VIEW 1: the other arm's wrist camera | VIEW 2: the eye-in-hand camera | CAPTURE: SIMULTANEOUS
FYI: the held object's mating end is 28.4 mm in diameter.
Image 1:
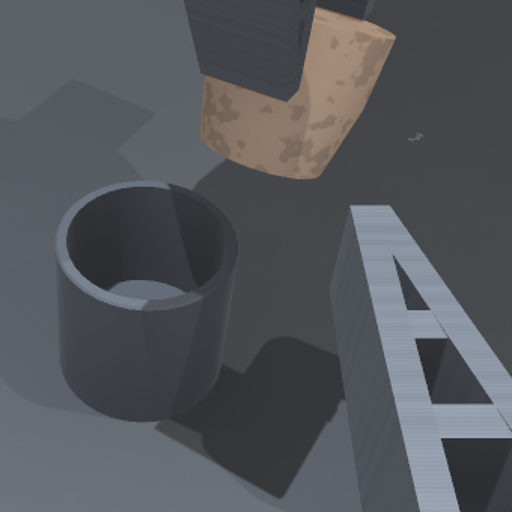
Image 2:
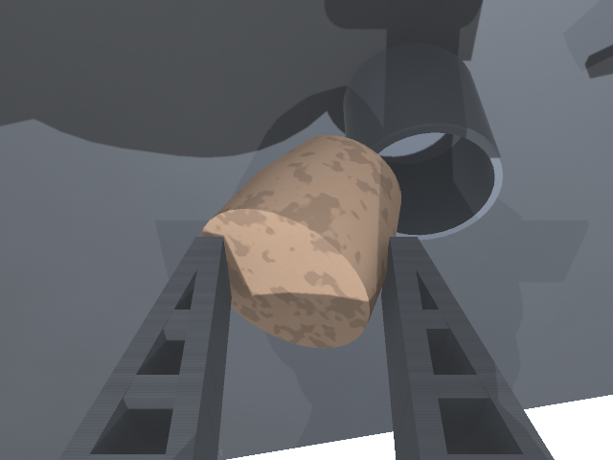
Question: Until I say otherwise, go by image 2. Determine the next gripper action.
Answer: Swing the held object's rear end 24 degrees right and 6 degrees away from the camera, pivoting on its leading end. Shift the held object 16 mm right and 15 mm away from the camera. Then push it straight in.
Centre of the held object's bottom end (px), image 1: (260, 152)
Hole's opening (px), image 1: (146, 239)
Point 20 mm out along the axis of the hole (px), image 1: (151, 152)
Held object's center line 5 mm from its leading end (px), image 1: (269, 126)
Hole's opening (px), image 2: (426, 187)
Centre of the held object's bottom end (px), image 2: (343, 187)
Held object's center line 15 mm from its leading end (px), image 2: (309, 238)
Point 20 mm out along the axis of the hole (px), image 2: (440, 256)
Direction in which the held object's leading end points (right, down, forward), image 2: [0.42, -0.63, 0.65]
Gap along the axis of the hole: 13 mm
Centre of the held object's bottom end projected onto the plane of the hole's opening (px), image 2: (340, 145)
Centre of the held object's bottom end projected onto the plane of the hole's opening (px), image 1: (251, 206)

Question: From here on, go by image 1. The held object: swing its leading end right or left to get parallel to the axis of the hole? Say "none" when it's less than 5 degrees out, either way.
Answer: Right

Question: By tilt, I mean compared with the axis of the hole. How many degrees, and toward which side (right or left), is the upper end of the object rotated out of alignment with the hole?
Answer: 11° to the right

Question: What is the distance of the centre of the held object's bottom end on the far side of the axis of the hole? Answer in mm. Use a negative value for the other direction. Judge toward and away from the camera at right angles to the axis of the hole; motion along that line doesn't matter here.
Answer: 12

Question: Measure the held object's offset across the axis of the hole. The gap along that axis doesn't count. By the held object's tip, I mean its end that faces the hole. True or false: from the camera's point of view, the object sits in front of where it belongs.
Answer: False
